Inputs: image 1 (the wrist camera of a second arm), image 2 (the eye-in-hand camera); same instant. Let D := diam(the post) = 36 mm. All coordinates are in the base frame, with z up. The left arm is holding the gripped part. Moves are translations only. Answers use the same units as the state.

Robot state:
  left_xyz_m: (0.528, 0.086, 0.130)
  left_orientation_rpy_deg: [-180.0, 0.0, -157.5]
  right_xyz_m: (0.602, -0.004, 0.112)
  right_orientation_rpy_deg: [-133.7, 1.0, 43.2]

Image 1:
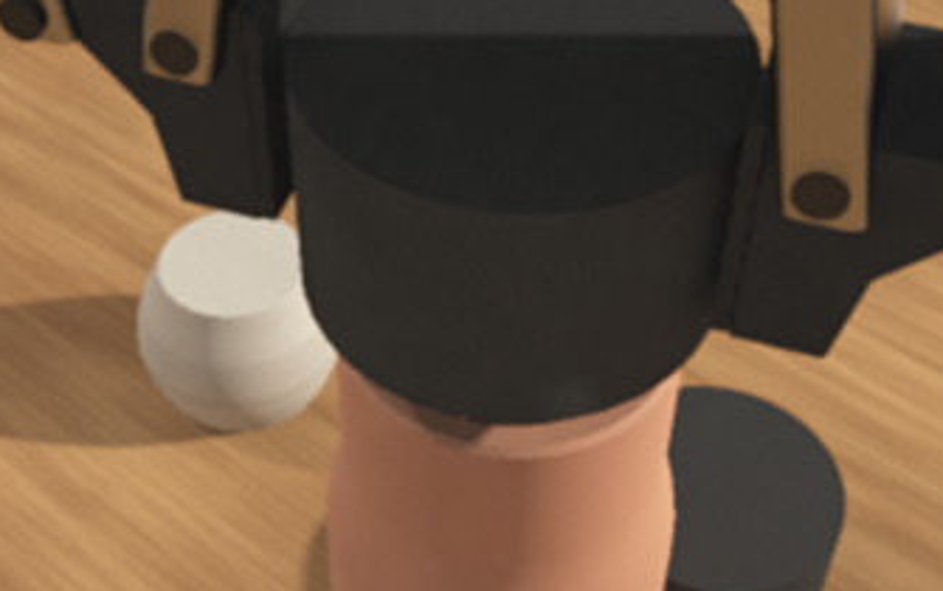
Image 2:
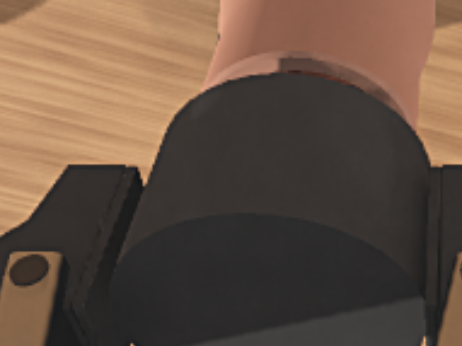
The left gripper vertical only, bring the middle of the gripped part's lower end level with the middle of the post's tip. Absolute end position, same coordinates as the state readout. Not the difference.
(0.528, 0.086, 0.122)
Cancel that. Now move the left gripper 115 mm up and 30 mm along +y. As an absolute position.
(0.528, 0.116, 0.245)
